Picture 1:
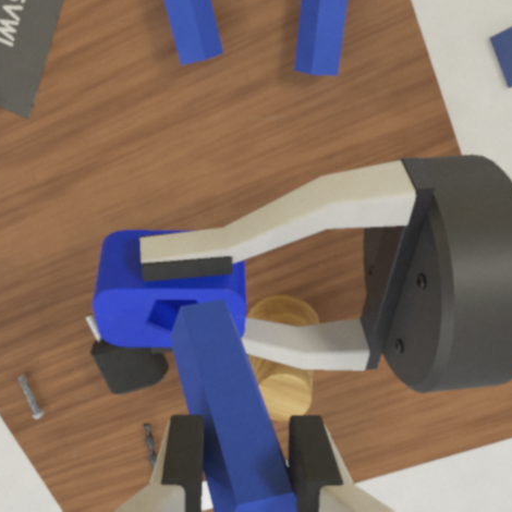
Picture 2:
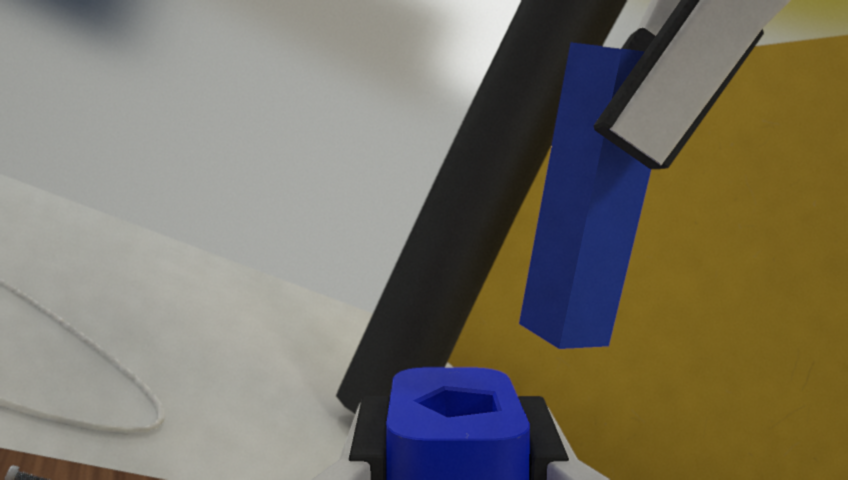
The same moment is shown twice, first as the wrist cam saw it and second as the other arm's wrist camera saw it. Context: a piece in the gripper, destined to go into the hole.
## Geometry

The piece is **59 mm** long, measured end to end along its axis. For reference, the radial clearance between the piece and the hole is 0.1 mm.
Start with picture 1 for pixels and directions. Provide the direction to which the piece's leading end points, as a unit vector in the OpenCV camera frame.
[-0.24, -0.62, 0.74]
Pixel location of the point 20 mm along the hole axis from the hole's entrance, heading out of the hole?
[174, 370]
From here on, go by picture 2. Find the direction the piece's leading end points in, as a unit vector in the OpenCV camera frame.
[-0.12, 0.94, 0.32]
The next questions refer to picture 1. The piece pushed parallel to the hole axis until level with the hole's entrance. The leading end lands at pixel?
[204, 271]
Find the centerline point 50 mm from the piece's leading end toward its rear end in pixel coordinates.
[252, 481]
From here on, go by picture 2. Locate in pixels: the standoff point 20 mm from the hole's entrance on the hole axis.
[460, 317]
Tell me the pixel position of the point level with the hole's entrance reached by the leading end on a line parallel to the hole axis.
[562, 414]
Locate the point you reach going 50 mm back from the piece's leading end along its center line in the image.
[613, 97]
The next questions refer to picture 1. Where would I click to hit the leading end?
[203, 323]
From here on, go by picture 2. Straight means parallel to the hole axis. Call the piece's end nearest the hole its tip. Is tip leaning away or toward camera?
away
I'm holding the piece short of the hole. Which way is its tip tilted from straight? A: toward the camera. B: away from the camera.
B
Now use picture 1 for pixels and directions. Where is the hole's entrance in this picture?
[177, 317]
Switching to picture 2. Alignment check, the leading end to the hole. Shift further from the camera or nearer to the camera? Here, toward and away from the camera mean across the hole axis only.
Further
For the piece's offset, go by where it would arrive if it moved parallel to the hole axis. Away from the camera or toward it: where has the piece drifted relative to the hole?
Toward it
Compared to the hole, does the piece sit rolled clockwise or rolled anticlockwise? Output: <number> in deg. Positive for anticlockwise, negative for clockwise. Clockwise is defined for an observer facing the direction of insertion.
0
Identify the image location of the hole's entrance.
[460, 400]
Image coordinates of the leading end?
[564, 328]
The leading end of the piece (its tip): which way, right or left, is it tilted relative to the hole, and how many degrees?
Left, 8°
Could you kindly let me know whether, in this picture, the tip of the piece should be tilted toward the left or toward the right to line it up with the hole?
The tip should be tilted toward the right.
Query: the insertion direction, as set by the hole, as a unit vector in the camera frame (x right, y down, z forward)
[0.00, 1.00, 0.09]
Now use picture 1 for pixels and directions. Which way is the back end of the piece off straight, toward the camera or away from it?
Toward the camera, by 7°.
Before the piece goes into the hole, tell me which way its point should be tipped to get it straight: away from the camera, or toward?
Toward
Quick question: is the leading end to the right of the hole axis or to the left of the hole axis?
Right
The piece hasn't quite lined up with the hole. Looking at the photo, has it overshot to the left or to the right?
It has overshot to the right.
